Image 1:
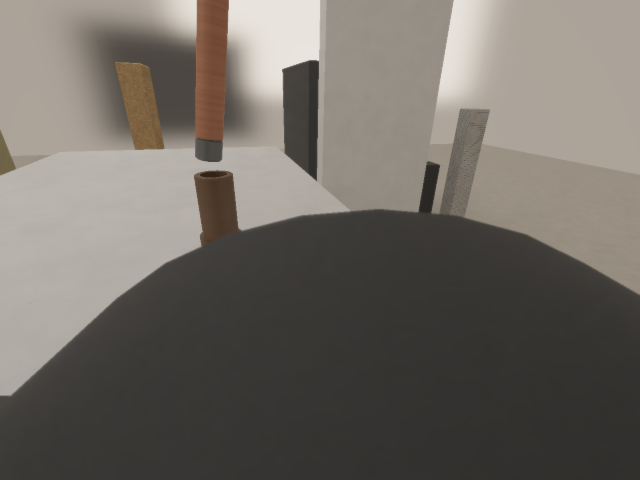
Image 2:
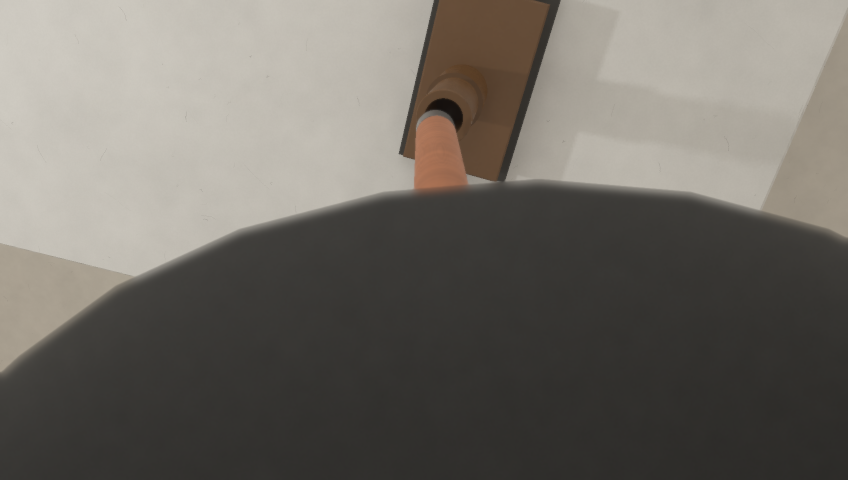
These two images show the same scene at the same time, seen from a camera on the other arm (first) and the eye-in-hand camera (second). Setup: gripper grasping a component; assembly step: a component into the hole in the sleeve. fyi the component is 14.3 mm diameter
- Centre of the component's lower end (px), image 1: (208, 159)
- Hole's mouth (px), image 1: (213, 174)
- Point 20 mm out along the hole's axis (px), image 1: (208, 138)
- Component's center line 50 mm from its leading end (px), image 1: (211, 58)
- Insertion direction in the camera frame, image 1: [-0.02, 0.90, 0.43]
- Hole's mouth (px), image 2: (443, 118)
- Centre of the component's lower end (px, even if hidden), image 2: (435, 128)
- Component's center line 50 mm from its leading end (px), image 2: (438, 165)
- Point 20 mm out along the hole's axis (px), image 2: (436, 128)
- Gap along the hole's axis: 8.9 mm
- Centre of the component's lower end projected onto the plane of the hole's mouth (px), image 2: (438, 124)
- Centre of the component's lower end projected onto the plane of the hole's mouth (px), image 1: (210, 175)
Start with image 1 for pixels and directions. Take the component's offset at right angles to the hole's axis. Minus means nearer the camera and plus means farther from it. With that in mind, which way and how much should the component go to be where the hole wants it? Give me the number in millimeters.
+2.7 mm
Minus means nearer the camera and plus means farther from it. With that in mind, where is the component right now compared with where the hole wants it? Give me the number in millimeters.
-2.7 mm
